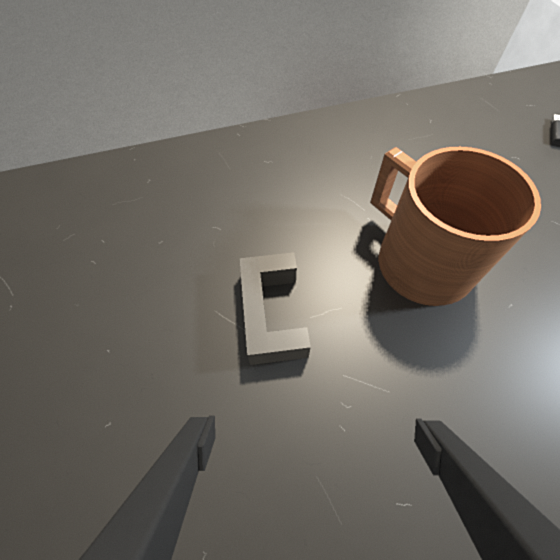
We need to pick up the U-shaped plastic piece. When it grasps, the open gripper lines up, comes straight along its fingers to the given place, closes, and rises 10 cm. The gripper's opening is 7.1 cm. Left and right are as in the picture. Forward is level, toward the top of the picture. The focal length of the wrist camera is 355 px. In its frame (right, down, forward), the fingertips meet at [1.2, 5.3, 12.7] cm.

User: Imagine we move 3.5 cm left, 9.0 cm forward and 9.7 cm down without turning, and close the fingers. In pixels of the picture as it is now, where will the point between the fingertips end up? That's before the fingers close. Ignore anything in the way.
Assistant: [250, 312]

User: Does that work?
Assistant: Yes
